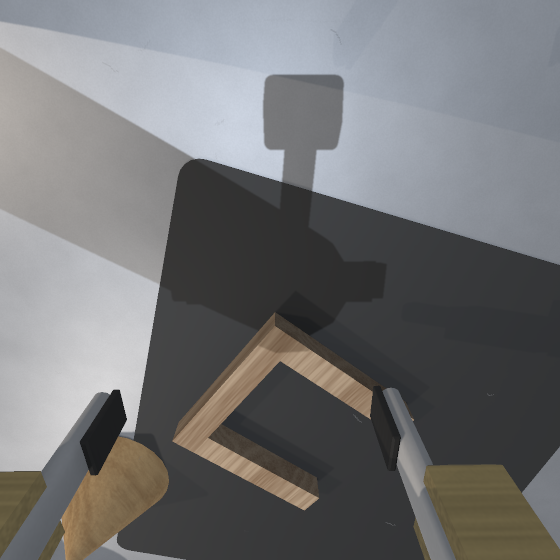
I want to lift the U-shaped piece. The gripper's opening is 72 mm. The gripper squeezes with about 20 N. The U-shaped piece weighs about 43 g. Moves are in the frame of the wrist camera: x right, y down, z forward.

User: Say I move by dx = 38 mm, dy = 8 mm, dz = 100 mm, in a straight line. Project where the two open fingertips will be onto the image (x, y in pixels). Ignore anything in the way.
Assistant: [267, 356] and [391, 354]

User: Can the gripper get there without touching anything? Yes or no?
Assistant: No
